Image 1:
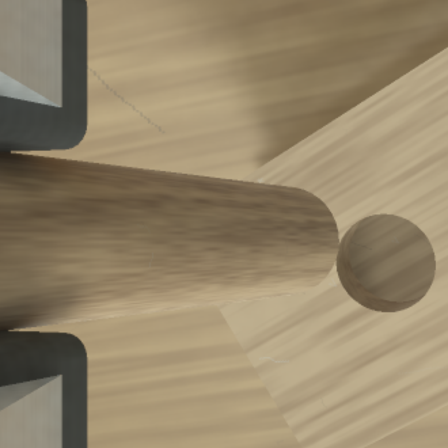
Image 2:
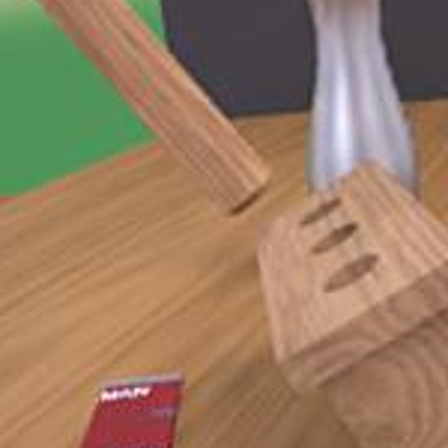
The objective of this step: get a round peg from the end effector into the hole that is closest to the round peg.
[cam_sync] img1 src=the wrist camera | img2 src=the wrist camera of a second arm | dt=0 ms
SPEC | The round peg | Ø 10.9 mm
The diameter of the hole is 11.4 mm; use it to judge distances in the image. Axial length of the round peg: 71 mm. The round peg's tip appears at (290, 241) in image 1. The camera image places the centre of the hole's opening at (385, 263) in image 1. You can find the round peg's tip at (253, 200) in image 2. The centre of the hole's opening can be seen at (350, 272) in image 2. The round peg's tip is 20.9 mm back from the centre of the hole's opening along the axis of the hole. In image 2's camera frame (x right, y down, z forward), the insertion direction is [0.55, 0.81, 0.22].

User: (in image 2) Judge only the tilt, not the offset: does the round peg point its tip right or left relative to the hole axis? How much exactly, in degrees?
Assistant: Right, 8°
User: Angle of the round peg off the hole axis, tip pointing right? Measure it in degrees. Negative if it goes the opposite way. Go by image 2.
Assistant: 8
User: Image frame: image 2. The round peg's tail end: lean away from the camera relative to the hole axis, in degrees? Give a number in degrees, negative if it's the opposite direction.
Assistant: 4
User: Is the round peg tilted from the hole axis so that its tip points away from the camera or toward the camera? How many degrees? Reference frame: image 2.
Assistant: Toward, 4°
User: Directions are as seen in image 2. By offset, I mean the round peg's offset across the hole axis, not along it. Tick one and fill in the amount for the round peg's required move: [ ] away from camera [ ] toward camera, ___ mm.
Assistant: Away from camera, 1 mm
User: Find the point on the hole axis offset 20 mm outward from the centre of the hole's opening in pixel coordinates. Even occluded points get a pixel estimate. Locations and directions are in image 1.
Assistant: (341, 295)
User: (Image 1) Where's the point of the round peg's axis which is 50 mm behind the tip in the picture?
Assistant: (66, 241)
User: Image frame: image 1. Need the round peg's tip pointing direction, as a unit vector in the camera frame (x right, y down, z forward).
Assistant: [0.43, 0.00, 0.90]
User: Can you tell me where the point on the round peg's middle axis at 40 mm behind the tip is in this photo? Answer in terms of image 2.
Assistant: (98, 20)
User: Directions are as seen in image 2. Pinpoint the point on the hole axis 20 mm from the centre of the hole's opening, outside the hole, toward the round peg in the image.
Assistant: (291, 180)
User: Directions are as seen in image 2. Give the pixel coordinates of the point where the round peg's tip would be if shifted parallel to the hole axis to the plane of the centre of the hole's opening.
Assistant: (316, 296)
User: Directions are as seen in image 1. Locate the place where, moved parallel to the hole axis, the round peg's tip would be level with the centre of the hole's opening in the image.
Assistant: (341, 214)
